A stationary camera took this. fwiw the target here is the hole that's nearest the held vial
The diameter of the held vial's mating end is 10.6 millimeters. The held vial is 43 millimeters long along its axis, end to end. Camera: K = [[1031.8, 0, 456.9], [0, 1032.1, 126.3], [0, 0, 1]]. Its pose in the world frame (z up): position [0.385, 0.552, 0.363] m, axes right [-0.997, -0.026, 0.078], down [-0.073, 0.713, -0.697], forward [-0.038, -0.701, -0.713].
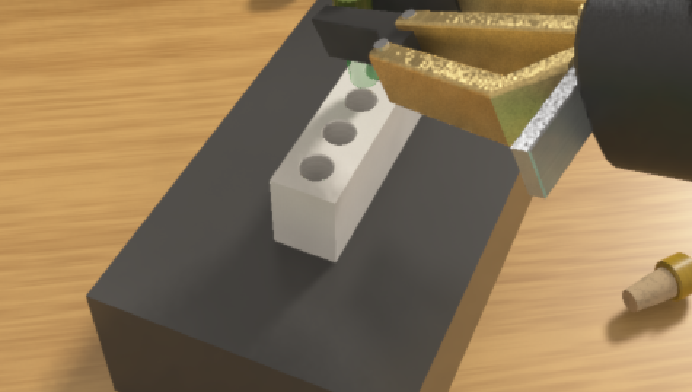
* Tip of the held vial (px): [364, 79]
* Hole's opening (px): [360, 99]
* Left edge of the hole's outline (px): [344, 99]
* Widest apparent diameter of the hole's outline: 32 px
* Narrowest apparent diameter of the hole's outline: 22 px
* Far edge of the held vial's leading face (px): [364, 69]
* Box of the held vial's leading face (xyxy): [351, 69, 377, 88]
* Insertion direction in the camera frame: [-0.08, 0.70, 0.71]
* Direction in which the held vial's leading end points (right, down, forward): [0.05, 0.66, 0.75]
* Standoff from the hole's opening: 8 mm
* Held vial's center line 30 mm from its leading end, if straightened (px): [366, 15]
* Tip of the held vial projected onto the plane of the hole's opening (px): [364, 93]
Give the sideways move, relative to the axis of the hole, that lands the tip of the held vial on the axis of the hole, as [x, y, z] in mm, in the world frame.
[1.2, 3.5, 0.0]
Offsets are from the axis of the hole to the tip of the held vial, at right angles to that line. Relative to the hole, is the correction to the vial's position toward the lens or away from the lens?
Toward the lens
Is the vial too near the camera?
No
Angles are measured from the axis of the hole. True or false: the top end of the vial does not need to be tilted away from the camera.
False
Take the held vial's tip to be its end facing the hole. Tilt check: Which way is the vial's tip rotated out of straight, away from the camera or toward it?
The tip is rotated 2.4° away from the camera.
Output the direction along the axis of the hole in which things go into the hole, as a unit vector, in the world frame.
[0.00, 0.00, -1.00]
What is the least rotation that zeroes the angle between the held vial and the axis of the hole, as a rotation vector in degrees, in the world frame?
[3, -7, 0]
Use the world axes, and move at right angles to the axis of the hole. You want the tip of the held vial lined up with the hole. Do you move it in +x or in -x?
+x
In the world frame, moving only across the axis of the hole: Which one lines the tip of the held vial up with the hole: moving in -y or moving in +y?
+y
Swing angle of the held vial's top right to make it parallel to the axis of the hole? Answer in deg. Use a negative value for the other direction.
7.2
